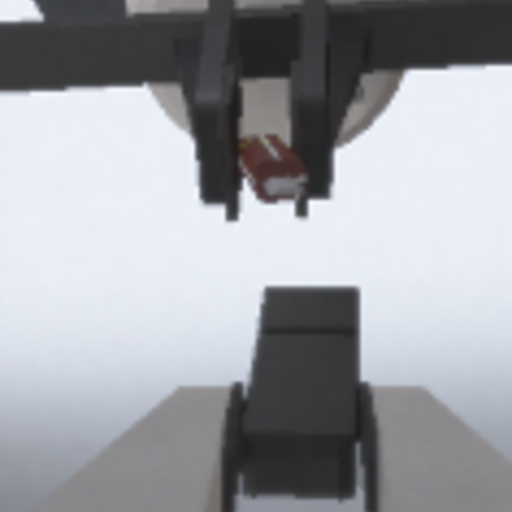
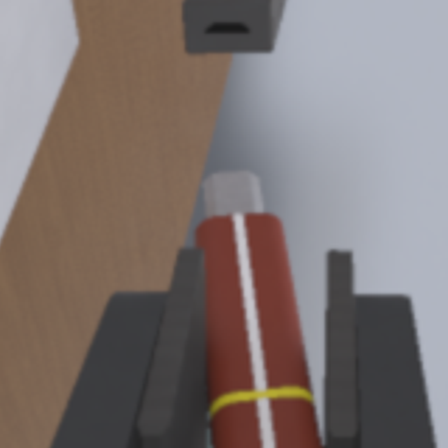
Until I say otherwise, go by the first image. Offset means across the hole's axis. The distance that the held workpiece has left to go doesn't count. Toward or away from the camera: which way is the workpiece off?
Away from the camera

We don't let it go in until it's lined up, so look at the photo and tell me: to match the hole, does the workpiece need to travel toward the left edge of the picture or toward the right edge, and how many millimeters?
Toward the right edge, 5.6 mm

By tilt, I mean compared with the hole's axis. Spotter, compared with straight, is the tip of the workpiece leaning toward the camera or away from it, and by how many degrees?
Toward the camera, 14°

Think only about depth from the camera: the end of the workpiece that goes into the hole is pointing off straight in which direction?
Toward the camera

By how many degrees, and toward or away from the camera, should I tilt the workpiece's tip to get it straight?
14 degrees, away from the camera.

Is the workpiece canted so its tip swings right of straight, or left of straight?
Right

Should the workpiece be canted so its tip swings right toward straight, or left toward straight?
Left

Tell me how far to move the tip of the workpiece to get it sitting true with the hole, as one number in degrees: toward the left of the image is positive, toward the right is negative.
9°
